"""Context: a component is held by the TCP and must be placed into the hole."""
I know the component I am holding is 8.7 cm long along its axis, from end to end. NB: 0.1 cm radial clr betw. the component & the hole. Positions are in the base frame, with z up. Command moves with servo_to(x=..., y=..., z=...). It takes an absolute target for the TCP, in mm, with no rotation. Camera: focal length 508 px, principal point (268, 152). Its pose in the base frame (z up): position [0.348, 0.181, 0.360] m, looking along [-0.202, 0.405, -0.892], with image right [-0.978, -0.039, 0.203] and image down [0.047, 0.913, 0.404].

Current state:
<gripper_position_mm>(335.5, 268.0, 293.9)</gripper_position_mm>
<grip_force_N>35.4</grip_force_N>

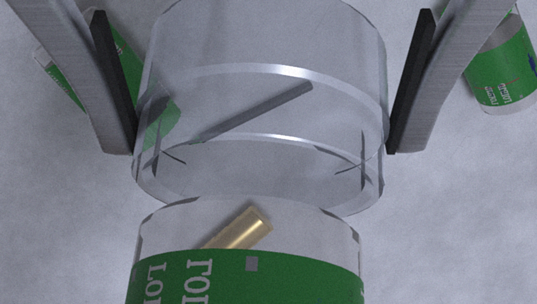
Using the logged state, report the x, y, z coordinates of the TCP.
(335.5, 268.0, 293.9)

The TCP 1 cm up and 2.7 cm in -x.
servo_to(x=308.5, y=268.0, z=303.9)

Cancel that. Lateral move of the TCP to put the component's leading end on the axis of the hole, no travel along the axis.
servo_to(x=334.4, y=270.4, z=291.9)
